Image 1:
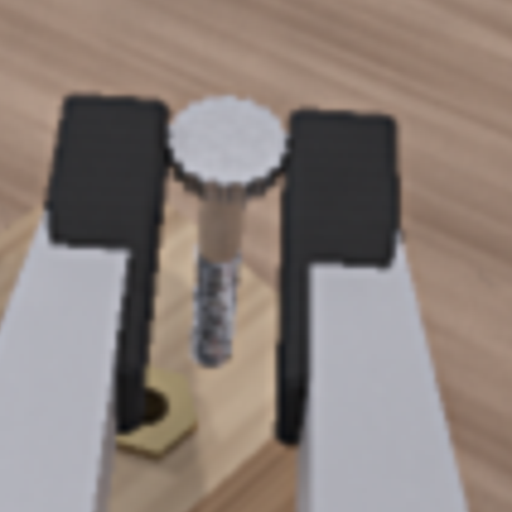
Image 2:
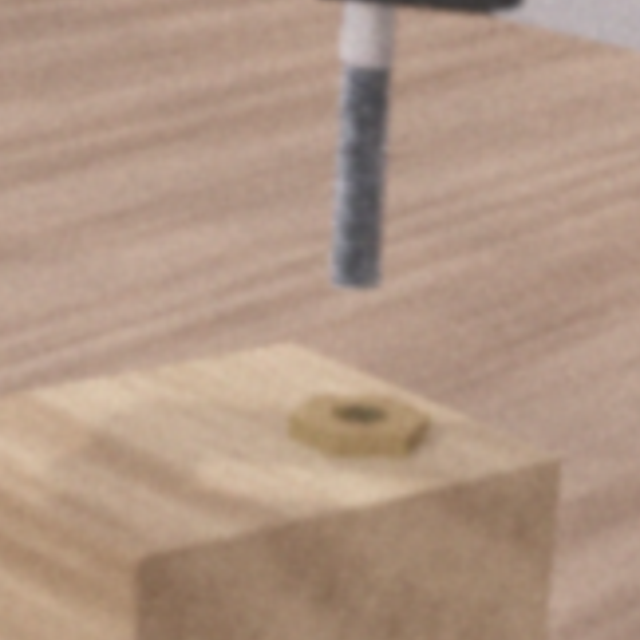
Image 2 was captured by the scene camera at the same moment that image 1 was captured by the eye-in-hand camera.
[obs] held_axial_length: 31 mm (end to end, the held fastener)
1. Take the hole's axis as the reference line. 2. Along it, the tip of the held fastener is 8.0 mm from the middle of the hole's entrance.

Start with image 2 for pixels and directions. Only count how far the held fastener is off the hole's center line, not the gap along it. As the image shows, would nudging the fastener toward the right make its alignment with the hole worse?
No

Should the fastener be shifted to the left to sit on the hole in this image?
No

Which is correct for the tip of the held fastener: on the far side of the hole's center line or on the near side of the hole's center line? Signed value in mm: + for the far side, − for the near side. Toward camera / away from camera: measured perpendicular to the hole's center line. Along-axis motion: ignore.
6.1

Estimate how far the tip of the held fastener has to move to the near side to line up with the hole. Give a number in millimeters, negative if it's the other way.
6.1

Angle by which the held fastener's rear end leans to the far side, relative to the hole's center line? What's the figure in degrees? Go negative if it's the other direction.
0
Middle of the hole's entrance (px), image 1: [147, 406]
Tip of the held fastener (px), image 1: [211, 352]
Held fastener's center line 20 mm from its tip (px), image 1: [220, 223]
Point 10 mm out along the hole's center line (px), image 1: [147, 351]
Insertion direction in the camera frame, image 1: [-0.02, 0.69, 0.72]
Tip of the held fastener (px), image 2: [355, 284]
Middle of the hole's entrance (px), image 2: [360, 414]
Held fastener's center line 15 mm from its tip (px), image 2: [366, 85]
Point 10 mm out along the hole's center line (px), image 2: [369, 283]
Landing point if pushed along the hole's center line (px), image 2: [348, 387]
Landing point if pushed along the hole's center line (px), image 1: [208, 396]

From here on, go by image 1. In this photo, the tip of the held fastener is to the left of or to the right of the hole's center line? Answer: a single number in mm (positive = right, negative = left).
6.0
